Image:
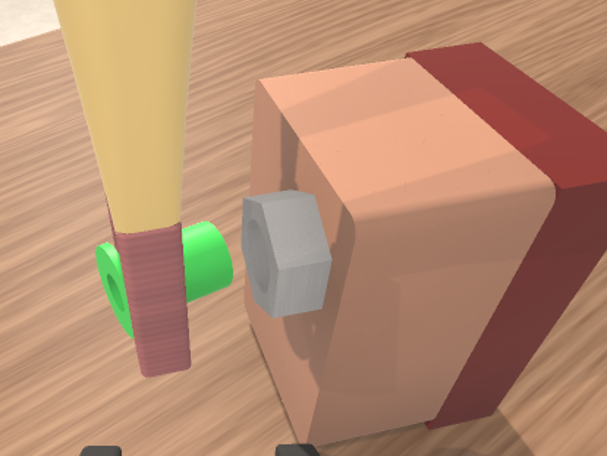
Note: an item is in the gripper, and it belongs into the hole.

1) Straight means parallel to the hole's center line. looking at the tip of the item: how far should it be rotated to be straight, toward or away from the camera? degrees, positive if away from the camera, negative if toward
-12°

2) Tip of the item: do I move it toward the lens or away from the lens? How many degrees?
Toward the lens, 12°

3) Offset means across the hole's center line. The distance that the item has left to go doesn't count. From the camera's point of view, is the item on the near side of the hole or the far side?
The near side.

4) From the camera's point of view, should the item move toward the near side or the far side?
Toward the far side.

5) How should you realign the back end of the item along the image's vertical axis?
Tilt it up

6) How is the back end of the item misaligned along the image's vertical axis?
Tilted down

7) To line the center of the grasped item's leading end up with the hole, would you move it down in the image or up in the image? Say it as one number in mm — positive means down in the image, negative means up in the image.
2.3

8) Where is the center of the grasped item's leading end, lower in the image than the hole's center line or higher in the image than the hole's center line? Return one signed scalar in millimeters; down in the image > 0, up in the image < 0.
-2.3
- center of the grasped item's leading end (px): [215, 254]
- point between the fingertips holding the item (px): [150, 308]
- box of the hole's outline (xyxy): [246, 219, 269, 293]
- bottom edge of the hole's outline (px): [263, 293]
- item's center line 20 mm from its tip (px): [136, 285]

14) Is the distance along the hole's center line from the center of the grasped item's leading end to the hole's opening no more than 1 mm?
no
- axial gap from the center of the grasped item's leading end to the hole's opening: 11.2 mm
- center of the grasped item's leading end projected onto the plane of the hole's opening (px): [262, 246]
